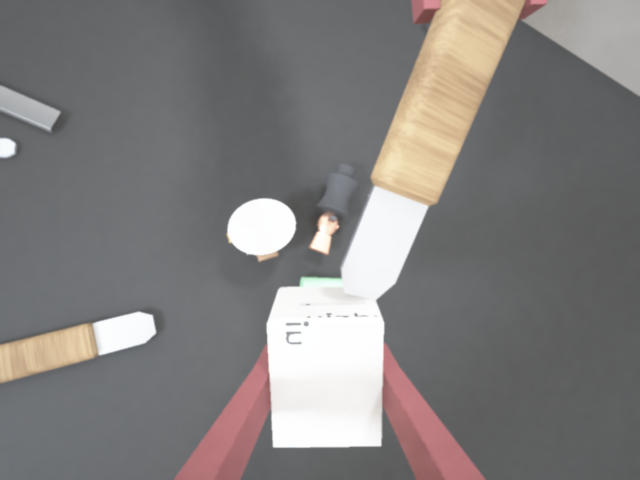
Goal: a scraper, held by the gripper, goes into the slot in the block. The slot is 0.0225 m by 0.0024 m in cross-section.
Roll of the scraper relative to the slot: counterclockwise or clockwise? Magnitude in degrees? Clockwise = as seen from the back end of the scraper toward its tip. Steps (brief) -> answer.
Across its tip, its midline runs from (344, 292) to (374, 299)
Matched to the slot, that would run from (343, 290) to (376, 302)
So it's rolled about 19° counterclockwise
Final answer: 19° counterclockwise

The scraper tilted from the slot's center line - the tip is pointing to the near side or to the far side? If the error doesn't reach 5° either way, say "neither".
neither

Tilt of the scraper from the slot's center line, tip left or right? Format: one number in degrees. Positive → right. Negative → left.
-21

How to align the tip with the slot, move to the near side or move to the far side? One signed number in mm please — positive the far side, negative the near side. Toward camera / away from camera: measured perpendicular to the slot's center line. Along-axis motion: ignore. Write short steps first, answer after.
Tip at (359, 296), slot at (332, 303)
Gap along the axis ≈ 2.5 mm
Pushed straight in, it lands at (359, 302)
Its miss has a component of 1.1 px to the far side
Scale that way ≈ 1.09 px/mm
Offset = 1.1 / 1.09 = 1.0 mm
Final answer: -1.0
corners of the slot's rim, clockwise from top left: (300, 302), (364, 301), (365, 304), (300, 305)
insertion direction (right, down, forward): [0.02, 0.98, 0.21]
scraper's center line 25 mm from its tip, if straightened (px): (360, 225)
